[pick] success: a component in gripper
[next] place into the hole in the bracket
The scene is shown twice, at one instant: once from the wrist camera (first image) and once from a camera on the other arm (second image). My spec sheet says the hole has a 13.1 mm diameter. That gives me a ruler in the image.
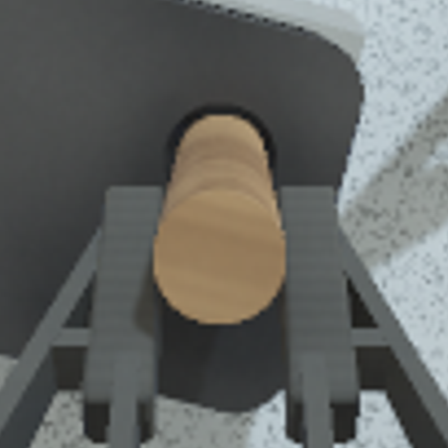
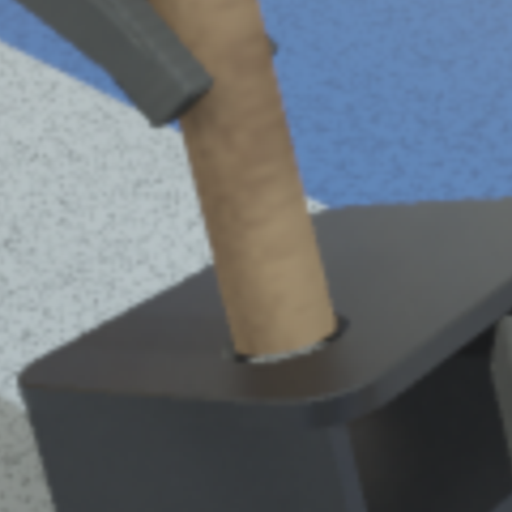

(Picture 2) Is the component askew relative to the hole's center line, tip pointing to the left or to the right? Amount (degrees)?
0.3° right
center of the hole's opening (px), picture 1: (220, 159)
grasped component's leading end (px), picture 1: (221, 159)
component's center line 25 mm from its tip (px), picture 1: (220, 194)
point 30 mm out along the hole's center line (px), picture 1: (219, 202)
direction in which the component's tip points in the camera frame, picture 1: [0.00, -0.09, 1.00]
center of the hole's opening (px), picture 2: (285, 336)
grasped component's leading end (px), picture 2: (285, 335)
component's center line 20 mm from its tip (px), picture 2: (246, 177)
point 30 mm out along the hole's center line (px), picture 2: (227, 97)
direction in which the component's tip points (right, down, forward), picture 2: [0.24, 0.95, 0.18]
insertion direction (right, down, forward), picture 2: [0.23, 0.95, 0.18]
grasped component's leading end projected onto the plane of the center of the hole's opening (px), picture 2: (285, 337)
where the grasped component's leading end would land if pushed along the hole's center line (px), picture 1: (221, 158)
